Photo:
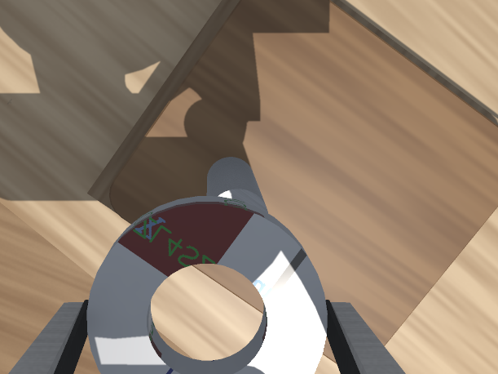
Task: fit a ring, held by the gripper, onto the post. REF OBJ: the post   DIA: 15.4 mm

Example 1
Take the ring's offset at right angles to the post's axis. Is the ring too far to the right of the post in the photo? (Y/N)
N
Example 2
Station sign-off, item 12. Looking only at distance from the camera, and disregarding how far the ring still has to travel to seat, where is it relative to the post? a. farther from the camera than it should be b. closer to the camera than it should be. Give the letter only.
a
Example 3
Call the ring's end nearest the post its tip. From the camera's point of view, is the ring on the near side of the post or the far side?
The far side.
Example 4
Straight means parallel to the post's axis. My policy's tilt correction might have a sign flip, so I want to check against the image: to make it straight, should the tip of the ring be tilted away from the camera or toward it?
The tip should be tilted toward the camera.
